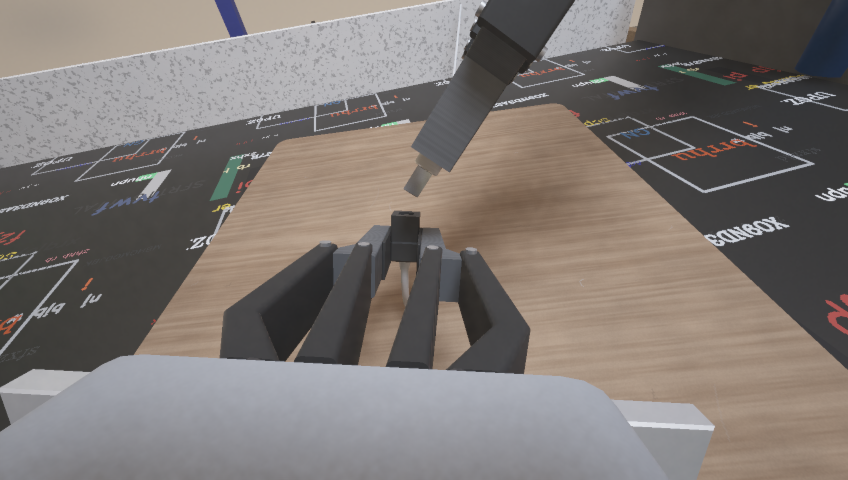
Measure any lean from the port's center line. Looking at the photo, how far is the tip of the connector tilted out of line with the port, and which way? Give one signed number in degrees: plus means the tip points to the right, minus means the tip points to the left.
-30°
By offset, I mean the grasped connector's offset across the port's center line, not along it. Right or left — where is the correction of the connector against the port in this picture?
Left
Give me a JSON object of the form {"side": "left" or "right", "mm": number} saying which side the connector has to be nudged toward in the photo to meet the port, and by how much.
{"side": "left", "mm": 1.8}
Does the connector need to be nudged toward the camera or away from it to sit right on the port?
Away from it
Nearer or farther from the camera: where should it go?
farther
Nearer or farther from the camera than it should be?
nearer
